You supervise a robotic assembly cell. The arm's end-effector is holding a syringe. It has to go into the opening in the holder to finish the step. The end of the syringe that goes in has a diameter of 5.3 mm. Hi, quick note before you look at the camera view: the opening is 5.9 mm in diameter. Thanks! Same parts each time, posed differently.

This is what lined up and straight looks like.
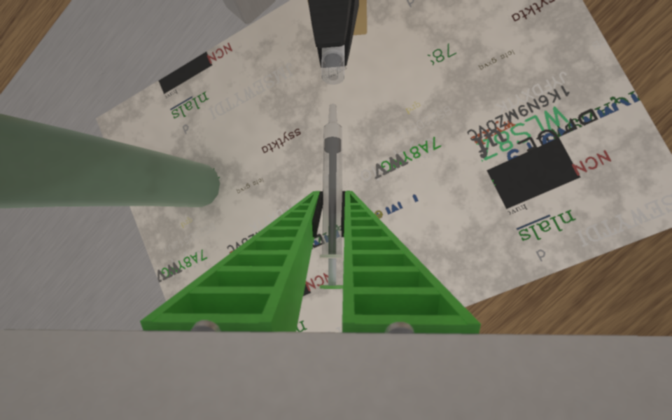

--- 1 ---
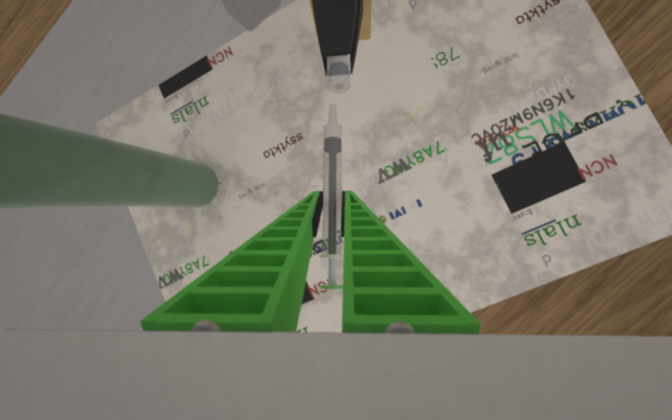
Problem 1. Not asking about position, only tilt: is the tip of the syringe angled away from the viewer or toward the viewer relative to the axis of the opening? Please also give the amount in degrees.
0 deg
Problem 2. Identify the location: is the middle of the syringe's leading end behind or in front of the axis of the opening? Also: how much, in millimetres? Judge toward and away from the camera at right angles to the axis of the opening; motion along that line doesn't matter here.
2 mm behind
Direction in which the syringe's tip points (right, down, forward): [0.00, -0.98, 0.21]

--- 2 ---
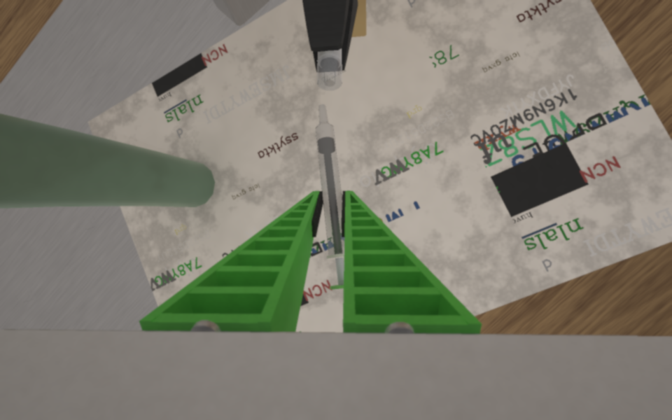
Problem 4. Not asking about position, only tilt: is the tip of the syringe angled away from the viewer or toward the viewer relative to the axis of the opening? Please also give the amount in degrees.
0 deg
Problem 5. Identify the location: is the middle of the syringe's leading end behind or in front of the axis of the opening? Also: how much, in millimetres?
10 mm behind
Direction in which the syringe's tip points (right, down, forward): [-0.11, -0.97, 0.21]

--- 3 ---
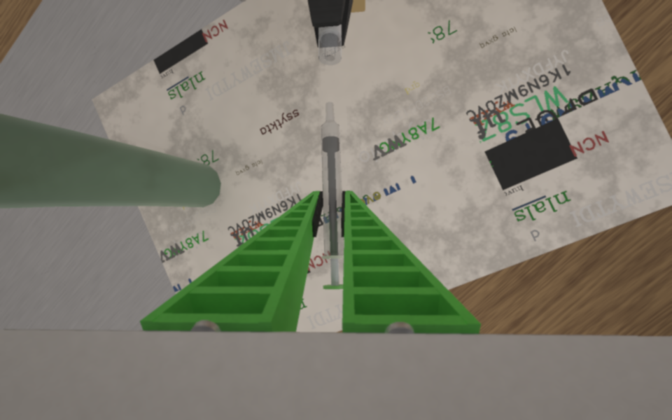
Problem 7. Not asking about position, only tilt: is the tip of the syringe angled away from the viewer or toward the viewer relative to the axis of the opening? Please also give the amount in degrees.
1 deg away
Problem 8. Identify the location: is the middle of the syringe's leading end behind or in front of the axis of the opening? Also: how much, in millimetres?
1 mm in front
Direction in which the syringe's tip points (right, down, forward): [-0.03, -0.99, 0.17]

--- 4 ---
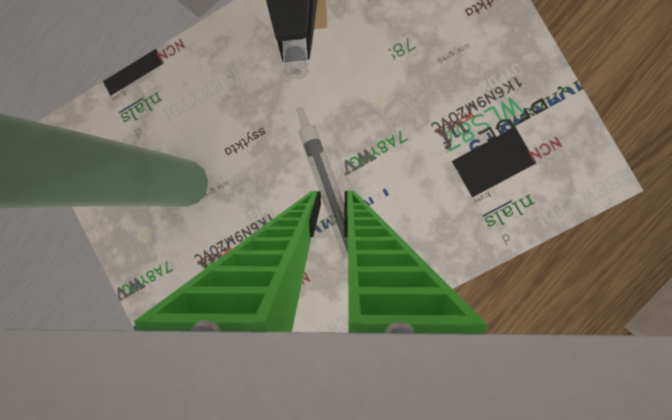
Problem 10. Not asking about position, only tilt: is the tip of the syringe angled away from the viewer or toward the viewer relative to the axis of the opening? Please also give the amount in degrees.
0 deg
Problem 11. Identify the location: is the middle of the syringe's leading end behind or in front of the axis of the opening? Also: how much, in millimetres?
5 mm behind
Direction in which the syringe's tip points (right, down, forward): [-0.34, -0.93, 0.16]
